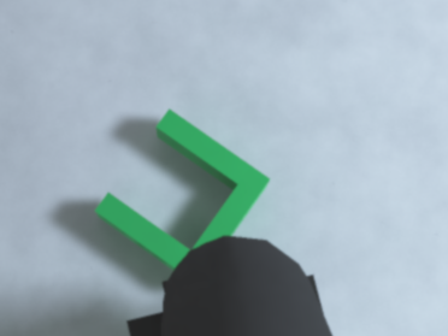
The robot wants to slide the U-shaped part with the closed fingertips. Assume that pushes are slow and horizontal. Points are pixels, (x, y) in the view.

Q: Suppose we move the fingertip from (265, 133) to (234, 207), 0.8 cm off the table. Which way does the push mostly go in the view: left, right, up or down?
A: down

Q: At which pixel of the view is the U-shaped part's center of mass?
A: (192, 205)

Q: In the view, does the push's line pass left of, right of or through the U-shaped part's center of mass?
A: Right of it

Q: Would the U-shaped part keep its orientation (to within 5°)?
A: No.
